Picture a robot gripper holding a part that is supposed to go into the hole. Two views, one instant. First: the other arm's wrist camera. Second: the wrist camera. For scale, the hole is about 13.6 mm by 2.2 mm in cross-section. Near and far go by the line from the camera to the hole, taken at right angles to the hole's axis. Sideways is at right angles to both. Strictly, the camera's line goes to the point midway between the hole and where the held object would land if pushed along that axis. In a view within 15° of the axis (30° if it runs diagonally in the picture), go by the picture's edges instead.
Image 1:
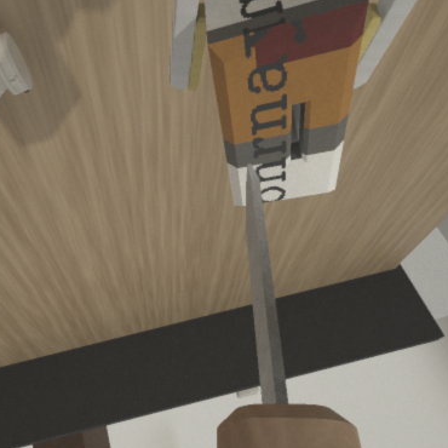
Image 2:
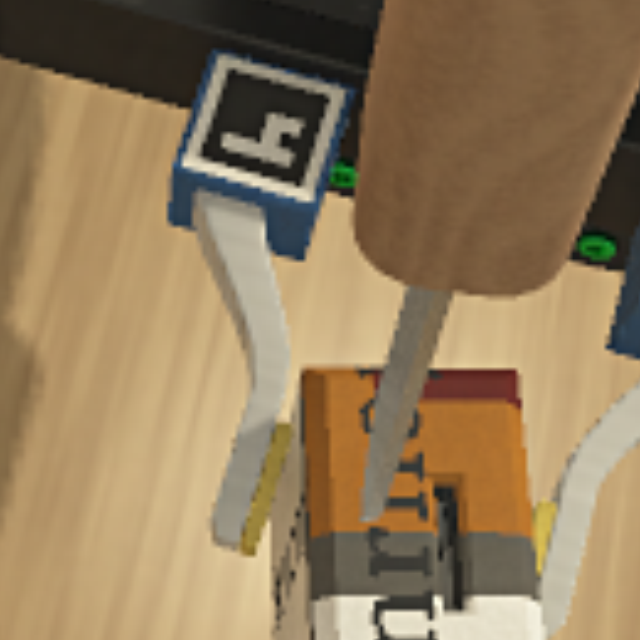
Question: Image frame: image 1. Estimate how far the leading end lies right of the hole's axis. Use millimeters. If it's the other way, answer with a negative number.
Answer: -9
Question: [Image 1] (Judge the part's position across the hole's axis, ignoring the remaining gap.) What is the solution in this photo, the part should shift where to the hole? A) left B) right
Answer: B
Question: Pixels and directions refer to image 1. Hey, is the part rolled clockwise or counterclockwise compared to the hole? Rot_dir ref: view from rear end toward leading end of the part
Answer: Clockwise
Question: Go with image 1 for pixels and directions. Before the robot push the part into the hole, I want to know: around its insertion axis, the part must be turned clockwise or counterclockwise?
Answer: Counterclockwise
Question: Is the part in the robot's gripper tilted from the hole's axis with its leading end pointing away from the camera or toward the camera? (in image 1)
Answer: Away
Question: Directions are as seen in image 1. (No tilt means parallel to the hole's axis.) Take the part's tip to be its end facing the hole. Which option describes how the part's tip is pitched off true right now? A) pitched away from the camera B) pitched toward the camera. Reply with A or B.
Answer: A
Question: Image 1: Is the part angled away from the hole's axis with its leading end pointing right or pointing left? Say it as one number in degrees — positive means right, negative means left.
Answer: 0
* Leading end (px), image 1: [248, 174]
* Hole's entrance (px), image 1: [297, 136]
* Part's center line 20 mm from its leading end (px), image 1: [258, 264]
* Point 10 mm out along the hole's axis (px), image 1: [305, 178]
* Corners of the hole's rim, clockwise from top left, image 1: [292, 108], [306, 105], [302, 161], [290, 163]
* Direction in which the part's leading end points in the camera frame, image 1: [0.06, -0.85, 0.52]
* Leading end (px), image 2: [365, 498]
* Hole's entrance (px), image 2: [450, 544]
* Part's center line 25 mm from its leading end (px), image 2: [411, 346]
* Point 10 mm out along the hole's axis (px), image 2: [473, 504]
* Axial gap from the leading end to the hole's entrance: 8 mm
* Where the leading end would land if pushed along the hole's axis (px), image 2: [352, 530]
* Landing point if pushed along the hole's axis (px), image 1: [244, 142]
